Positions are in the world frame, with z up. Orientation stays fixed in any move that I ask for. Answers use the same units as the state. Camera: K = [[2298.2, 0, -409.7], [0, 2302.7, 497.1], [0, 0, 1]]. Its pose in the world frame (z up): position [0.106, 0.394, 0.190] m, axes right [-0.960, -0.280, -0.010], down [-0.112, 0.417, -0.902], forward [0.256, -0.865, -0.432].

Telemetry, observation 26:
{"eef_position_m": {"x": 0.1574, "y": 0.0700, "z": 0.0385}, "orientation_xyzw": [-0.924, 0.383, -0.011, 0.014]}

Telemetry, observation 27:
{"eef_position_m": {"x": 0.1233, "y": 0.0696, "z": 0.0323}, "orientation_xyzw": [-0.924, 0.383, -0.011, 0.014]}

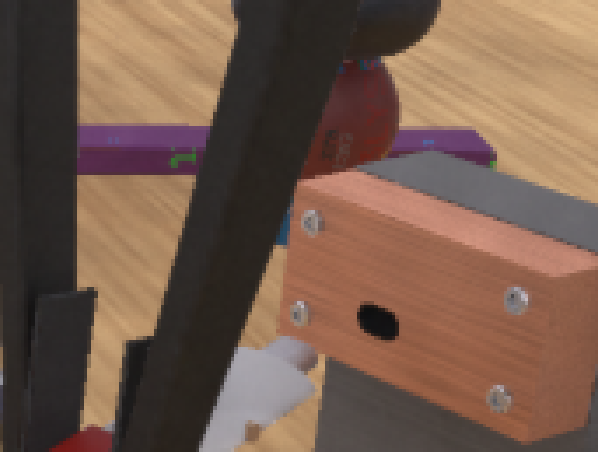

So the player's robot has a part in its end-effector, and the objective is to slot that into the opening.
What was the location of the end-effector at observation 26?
{"x": 0.1574, "y": 0.0700, "z": 0.0385}

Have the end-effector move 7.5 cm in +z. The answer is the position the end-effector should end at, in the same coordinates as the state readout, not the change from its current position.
{"x": 0.1233, "y": 0.0696, "z": 0.1073}

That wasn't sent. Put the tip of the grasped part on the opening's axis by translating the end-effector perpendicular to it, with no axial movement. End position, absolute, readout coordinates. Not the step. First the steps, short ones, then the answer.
Now at {"x": 0.1233, "y": 0.0696, "z": 0.0323}
Move by {"x": 0.0001, "y": -0.0001, "z": 0.0016}
x: 0.1233 + 0.0001 = 0.1234
y: 0.0696 - 0.0001 = 0.0695
z: 0.0323 + 0.0016 = 0.0339
=> {"x": 0.1234, "y": 0.0695, "z": 0.0339}
